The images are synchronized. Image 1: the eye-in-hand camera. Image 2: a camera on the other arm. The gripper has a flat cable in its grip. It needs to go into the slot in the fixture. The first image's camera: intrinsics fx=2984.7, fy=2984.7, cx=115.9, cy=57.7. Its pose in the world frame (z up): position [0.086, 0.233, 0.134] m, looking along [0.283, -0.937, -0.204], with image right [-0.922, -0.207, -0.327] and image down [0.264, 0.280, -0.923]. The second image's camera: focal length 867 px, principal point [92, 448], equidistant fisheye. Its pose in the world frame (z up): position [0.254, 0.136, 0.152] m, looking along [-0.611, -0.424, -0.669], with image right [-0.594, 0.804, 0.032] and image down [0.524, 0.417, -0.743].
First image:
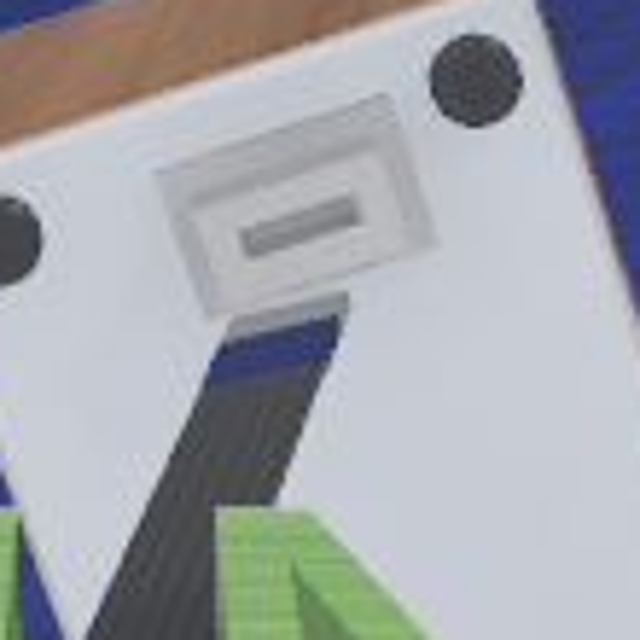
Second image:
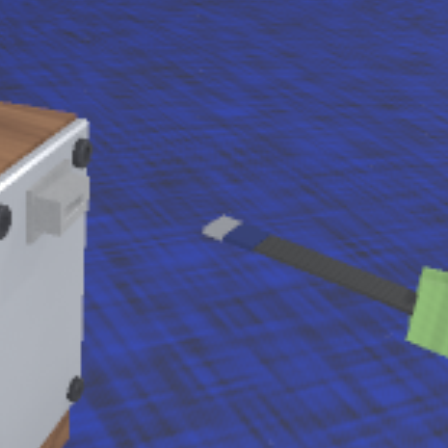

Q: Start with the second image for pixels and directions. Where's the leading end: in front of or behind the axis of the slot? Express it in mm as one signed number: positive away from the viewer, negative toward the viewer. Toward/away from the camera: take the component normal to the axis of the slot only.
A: -3
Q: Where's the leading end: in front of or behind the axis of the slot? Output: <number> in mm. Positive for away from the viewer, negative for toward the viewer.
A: -3
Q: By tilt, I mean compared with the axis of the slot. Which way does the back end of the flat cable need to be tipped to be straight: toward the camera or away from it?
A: The back end needs to be tipped away from the camera.
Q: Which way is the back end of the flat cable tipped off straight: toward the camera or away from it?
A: The back end is tipped toward the camera.
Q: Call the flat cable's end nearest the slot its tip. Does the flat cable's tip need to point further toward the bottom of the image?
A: Yes
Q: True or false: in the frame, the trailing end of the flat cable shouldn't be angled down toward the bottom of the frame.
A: True
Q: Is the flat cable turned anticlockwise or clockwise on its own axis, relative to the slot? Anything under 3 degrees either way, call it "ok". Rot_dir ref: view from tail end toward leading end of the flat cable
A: ok
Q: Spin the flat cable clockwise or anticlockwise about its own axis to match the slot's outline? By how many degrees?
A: 0 degrees
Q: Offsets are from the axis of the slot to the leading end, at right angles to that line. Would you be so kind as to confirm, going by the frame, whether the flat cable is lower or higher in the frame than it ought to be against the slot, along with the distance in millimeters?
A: Higher, 2 mm
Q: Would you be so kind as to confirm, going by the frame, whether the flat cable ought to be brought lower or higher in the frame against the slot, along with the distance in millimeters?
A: Lower, 2 mm
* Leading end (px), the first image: [291, 312]
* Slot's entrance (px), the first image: [302, 229]
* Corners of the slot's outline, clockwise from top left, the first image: [241, 234], [353, 197], [362, 224], [250, 262]
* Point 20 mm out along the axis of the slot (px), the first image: [322, 319]
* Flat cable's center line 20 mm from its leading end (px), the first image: [231, 453]
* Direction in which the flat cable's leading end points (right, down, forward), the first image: [0.21, -0.29, 0.94]
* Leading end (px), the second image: [213, 224]
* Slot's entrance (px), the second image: [75, 205]
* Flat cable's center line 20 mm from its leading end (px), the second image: [313, 262]
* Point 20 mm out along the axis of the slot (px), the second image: [173, 228]
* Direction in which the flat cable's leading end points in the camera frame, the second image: [-0.80, -0.42, 0.42]
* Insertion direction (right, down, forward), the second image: [-0.91, -0.29, 0.28]
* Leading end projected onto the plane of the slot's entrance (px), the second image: [72, 192]
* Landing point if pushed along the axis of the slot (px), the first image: [267, 189]
